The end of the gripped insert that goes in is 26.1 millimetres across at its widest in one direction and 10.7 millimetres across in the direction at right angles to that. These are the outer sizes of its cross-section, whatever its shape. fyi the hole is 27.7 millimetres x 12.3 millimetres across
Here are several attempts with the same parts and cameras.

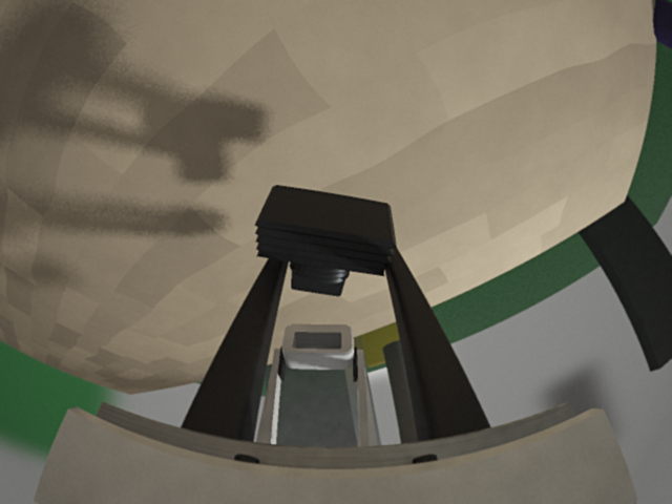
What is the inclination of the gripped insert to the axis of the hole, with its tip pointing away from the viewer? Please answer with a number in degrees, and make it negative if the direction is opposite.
13
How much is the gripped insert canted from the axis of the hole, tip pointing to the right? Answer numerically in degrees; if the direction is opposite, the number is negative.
-8
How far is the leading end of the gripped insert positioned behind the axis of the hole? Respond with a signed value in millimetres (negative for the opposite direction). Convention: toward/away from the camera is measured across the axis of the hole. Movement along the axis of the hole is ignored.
11.0
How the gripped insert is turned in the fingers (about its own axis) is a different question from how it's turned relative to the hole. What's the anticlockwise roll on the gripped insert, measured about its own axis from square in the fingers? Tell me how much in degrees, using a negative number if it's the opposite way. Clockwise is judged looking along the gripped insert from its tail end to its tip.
-4
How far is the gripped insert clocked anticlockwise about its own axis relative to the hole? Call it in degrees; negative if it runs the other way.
-3
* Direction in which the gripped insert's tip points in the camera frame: [-0.16, 0.70, 0.70]

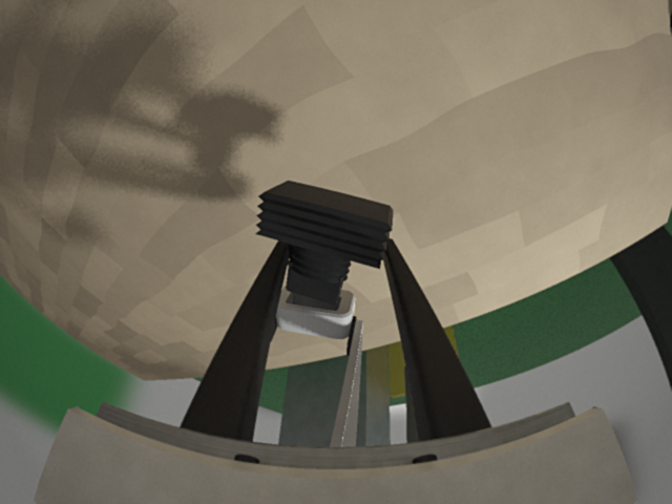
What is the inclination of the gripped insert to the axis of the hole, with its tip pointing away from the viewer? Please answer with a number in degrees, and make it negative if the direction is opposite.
1
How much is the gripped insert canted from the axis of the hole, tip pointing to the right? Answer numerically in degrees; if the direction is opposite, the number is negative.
-10
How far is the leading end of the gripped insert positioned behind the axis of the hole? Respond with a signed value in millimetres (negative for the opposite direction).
-2.1
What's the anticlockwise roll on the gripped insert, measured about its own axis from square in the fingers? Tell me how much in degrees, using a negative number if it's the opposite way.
-13
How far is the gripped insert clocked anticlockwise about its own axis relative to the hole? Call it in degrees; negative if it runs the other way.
-1
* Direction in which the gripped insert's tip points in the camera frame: [-0.19, 0.87, 0.46]

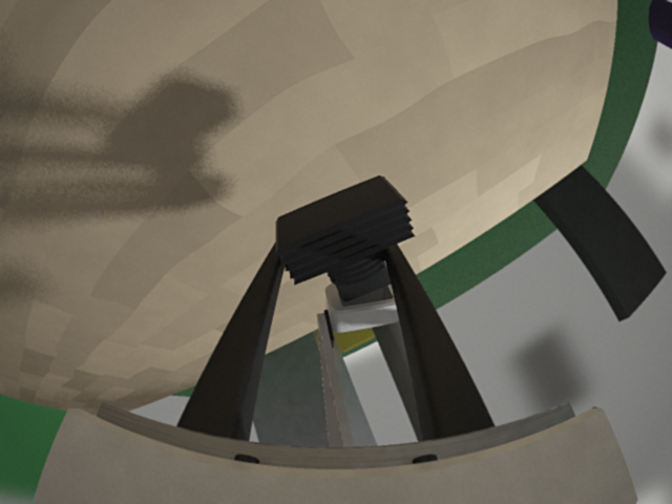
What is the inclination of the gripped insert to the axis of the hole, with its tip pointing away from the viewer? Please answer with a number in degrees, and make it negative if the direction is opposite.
8
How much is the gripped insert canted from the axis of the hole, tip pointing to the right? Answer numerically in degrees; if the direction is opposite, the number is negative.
19
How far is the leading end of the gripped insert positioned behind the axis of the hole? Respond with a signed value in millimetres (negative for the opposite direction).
0.5
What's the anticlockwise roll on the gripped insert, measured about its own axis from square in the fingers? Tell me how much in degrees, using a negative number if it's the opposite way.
11
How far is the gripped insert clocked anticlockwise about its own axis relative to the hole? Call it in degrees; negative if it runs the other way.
-2
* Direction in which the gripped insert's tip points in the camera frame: [0.34, 0.73, 0.60]

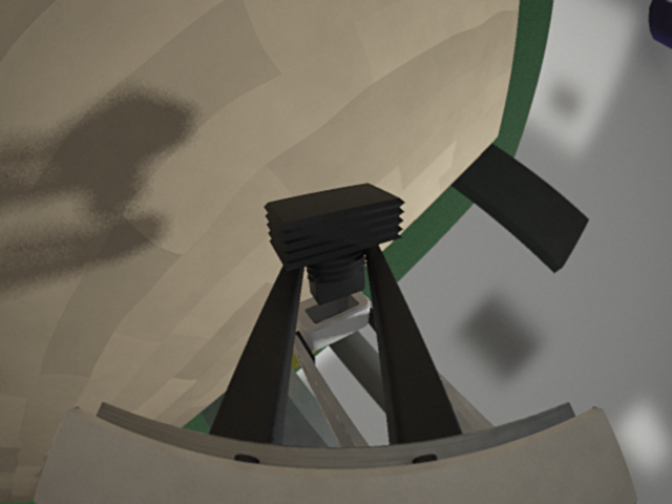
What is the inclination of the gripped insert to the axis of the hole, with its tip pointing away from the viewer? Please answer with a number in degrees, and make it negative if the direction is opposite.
-2
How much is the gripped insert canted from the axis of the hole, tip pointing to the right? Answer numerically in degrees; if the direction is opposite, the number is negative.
2
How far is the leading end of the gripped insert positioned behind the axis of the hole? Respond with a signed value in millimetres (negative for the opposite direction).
0.1
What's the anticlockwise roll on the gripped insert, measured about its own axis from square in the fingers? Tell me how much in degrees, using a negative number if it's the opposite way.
26
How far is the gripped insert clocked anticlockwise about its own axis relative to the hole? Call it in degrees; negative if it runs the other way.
-6
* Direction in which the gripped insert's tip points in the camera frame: [0.04, 0.86, 0.52]

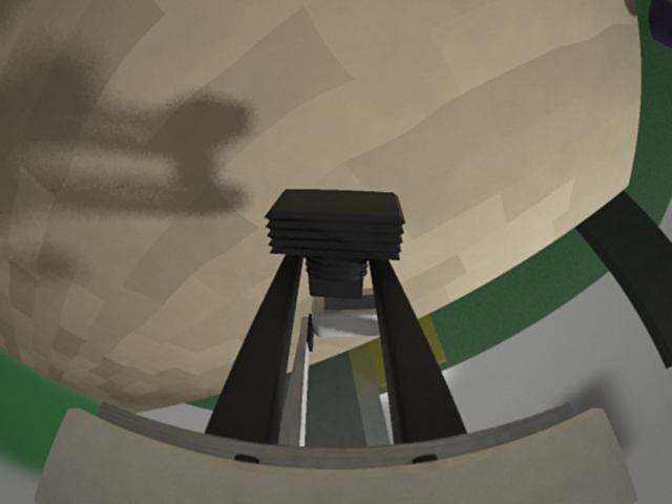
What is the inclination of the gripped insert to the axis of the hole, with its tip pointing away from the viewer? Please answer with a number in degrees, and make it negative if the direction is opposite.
5
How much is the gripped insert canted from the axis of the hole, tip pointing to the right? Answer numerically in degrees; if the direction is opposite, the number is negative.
-2
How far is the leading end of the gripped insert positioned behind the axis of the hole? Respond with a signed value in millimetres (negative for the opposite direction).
-0.7
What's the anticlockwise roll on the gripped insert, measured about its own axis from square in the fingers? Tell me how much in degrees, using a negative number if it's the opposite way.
-5
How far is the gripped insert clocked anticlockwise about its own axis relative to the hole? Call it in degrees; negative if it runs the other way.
-5
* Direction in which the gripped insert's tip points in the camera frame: [0.00, 0.84, 0.55]

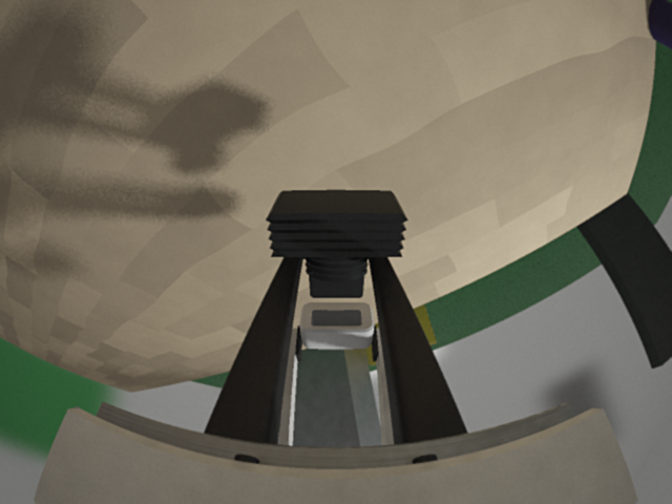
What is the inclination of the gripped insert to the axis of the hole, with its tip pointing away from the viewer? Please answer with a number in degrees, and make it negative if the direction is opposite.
0
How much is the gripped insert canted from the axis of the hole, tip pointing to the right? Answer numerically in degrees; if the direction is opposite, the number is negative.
0
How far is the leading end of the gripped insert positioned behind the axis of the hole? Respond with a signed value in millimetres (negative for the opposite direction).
0.0
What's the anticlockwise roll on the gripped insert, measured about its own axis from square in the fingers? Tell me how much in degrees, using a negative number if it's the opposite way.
0
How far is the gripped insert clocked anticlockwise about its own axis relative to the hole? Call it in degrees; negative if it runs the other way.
0
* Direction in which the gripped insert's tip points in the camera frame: [0.00, 0.84, 0.55]
